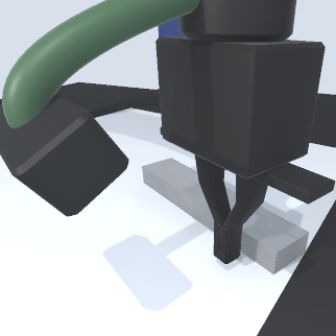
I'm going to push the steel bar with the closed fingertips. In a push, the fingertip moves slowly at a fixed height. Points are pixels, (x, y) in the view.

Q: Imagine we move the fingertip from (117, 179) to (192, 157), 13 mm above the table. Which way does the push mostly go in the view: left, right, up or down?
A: right

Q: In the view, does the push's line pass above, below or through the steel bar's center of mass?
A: Above it

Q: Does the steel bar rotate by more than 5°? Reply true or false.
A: true
